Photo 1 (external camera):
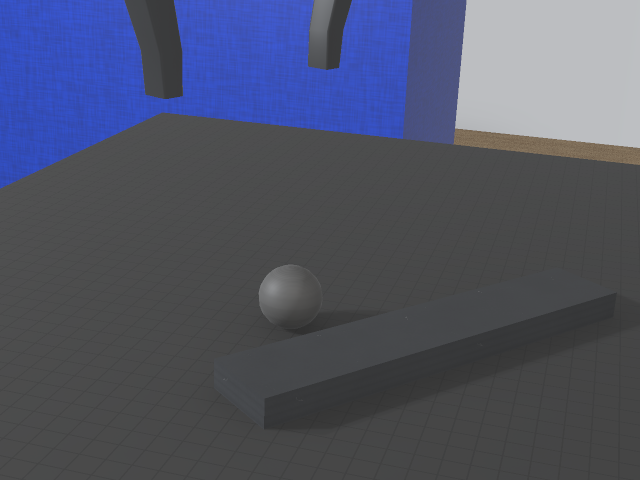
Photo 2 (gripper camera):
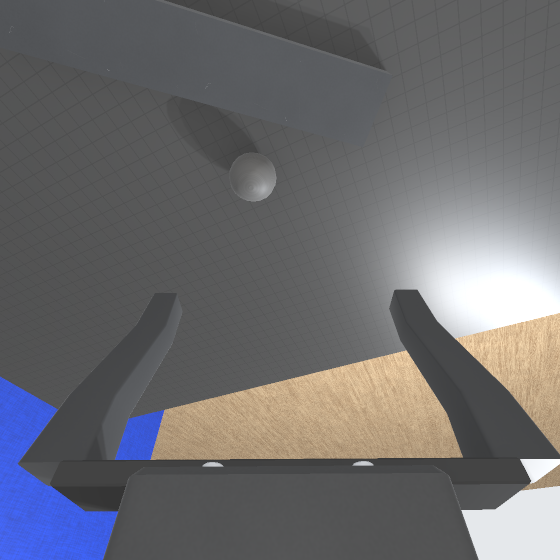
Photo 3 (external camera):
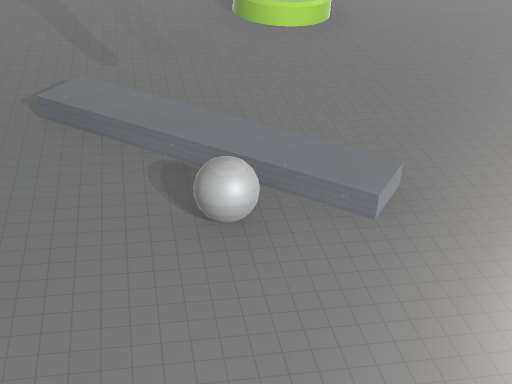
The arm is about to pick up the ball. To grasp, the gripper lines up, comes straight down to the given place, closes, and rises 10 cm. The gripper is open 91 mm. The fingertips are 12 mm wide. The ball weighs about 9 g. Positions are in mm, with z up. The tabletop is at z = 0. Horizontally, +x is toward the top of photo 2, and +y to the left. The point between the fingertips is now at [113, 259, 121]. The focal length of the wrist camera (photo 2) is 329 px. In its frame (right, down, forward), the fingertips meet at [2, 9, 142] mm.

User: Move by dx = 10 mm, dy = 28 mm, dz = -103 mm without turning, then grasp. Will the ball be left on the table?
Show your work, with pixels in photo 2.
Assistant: Open fingertips: [170, 179] and [311, 177]
Their height above the table: 18 mm
Way in: clear.
The fingers overlap it by 13 mm from their tips.
Width at the pads: 29 mm
Once gripped, the pads press on it about 10° from head-on.
Weight: about 9 g
Center of mass: [252, 177], 1 mm horizontally from the middle of where it's gripped
The pads can hold that.
Answer: No.

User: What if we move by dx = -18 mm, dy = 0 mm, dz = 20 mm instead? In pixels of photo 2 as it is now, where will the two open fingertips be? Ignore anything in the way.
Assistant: [177, 367] and [394, 365]

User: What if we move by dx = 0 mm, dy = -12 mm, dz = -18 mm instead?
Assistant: [213, 276] and [406, 273]
